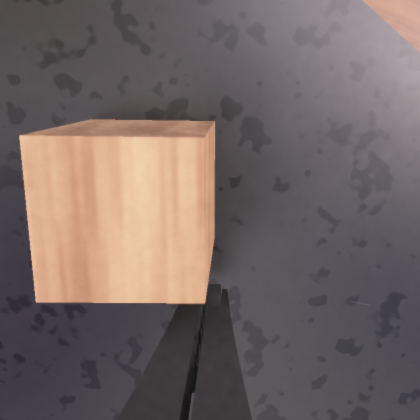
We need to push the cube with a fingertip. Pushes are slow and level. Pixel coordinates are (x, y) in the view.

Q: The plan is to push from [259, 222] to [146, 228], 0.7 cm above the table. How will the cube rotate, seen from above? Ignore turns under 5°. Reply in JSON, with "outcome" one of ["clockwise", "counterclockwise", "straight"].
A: {"outcome": "clockwise"}
